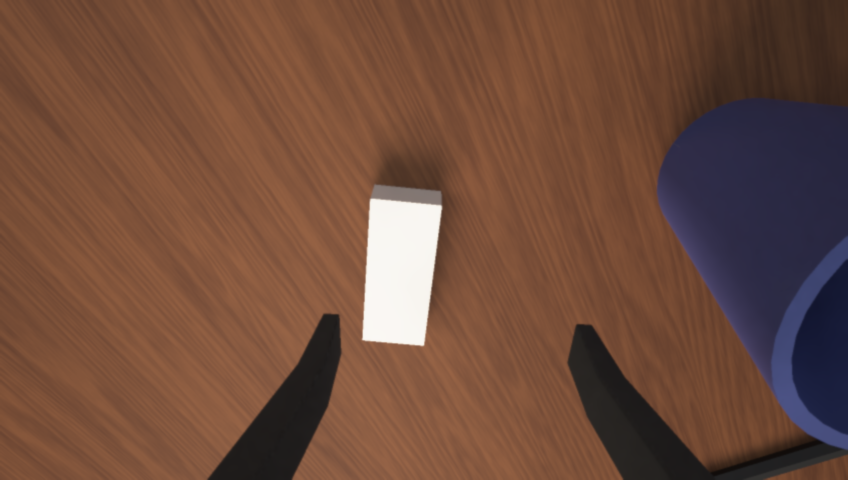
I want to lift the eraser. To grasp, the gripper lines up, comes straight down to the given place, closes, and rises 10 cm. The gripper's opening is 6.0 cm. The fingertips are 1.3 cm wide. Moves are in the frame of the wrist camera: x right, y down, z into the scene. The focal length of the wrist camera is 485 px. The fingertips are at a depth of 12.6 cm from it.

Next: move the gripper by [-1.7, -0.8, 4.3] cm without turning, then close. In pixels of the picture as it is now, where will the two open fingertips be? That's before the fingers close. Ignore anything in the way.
[313, 286] and [484, 294]

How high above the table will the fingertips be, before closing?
0.4 cm

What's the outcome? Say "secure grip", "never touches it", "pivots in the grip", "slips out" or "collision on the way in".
secure grip
